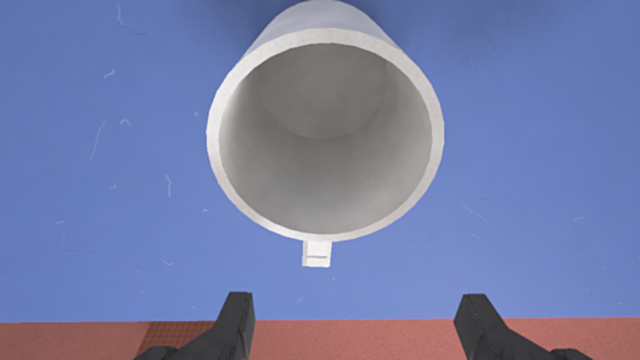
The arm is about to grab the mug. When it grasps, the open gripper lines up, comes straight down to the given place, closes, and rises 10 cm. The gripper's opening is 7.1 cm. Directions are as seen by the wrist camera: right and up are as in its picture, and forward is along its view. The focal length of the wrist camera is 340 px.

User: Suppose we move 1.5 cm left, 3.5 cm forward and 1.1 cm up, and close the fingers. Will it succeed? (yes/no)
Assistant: yes

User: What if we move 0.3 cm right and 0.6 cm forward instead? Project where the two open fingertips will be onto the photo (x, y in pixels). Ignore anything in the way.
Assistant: (265, 300) and (458, 301)

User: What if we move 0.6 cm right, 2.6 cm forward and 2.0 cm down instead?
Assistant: (280, 330) and (447, 332)

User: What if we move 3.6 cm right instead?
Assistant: (358, 306) and (560, 307)

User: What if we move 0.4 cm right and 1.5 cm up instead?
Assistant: (266, 261) and (469, 263)

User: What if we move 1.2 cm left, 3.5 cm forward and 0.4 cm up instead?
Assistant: (242, 268) and (399, 269)
